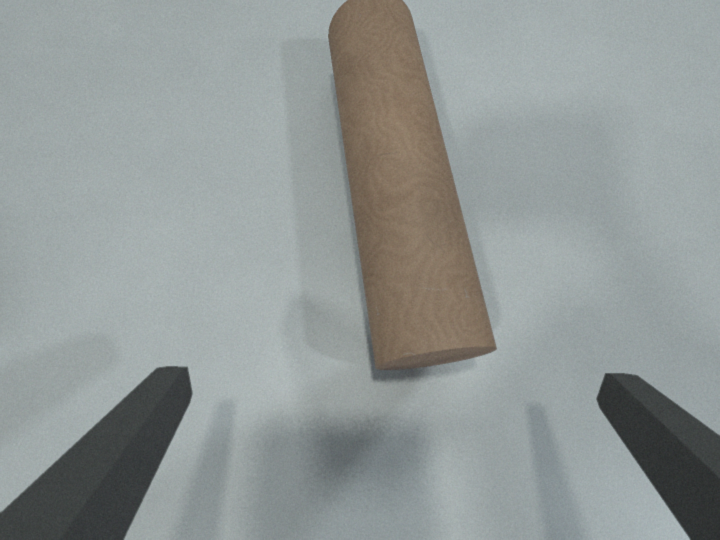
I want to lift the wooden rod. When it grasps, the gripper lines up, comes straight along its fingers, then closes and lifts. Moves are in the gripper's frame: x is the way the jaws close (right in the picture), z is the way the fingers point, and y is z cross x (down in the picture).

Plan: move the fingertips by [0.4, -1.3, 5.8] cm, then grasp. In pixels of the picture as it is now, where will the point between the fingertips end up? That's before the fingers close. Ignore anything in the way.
[396, 236]

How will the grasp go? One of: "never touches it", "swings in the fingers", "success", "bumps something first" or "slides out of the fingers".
success

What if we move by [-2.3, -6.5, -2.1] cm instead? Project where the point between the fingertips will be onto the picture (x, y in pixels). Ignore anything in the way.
[223, 1]
